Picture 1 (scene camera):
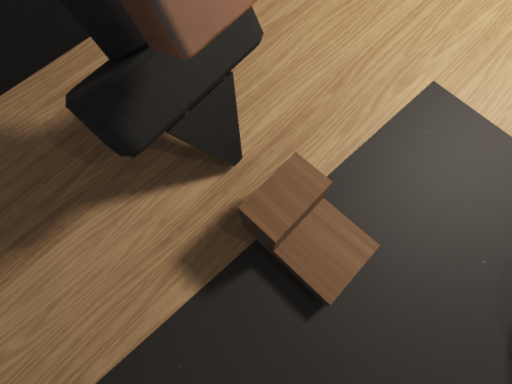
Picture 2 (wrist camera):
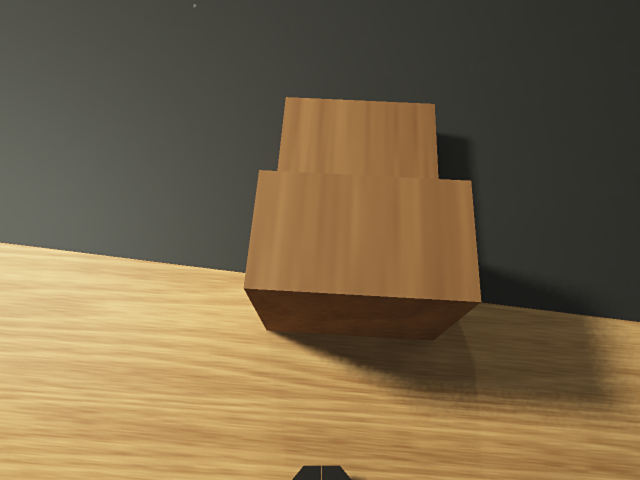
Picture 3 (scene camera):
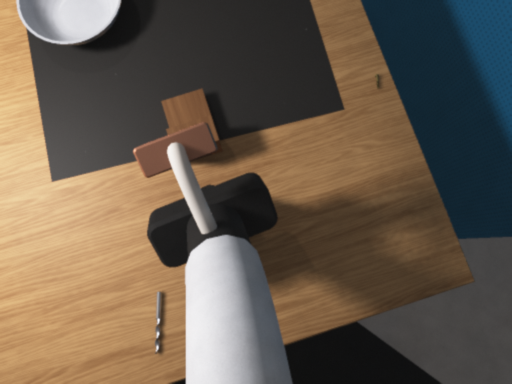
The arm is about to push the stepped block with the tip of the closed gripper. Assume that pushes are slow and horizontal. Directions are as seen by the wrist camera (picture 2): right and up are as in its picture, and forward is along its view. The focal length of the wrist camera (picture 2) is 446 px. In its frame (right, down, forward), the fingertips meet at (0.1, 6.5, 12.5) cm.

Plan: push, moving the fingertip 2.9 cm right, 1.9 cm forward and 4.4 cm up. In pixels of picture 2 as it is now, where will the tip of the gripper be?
(410, 305)

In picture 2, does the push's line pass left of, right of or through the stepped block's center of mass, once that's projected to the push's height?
Right of it

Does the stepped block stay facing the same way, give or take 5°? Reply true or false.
false

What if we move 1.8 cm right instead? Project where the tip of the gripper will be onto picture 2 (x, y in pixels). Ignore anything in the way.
(384, 473)
